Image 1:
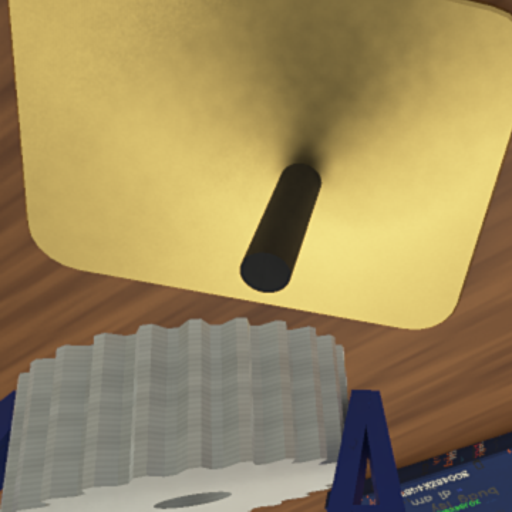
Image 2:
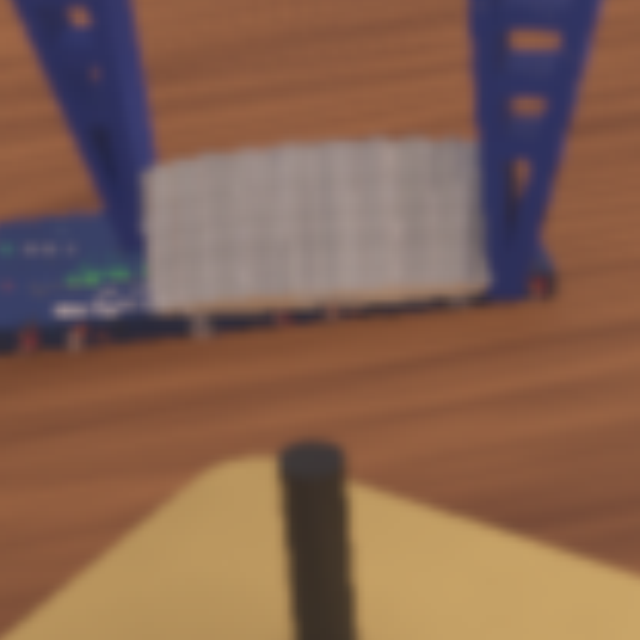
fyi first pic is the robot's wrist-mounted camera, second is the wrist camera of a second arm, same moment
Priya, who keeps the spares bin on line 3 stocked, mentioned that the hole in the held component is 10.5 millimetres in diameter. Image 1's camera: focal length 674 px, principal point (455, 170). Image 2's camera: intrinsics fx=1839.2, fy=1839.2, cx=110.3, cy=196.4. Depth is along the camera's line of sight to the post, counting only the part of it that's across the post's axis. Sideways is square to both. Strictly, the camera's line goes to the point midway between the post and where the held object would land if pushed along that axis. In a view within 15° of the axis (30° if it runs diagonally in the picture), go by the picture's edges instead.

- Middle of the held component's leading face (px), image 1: (193, 374)
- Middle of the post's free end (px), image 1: (265, 273)
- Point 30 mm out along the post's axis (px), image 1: (217, 395)
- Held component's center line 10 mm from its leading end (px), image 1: (193, 440)
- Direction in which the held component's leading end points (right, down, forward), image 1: [-0.19, -0.84, 0.51]
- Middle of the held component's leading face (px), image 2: (326, 299)
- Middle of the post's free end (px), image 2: (311, 458)
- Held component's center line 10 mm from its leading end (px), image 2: (320, 224)
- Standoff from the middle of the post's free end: 26.9 mm
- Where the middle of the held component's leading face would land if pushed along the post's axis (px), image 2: (338, 468)
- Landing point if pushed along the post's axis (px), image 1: (241, 267)

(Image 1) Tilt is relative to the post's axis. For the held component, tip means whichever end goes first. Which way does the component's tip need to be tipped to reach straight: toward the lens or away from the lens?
Away from the lens, by 22°.

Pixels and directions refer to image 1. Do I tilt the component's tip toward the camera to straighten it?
No.

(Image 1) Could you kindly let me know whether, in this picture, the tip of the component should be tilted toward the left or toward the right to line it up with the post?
The tip should be tilted toward the right.

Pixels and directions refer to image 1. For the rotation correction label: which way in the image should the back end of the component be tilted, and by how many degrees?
Left, 22°

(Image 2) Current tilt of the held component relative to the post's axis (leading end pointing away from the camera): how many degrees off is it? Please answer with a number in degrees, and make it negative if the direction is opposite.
-31

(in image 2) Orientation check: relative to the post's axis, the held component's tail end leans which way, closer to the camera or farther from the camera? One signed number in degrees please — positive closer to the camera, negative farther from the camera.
-31

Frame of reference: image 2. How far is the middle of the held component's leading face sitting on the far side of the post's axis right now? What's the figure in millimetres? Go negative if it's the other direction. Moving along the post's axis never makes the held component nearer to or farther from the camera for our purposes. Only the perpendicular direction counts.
-2.9

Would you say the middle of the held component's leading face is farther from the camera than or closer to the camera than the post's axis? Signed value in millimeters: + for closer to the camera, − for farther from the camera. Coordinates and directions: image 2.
+2.9
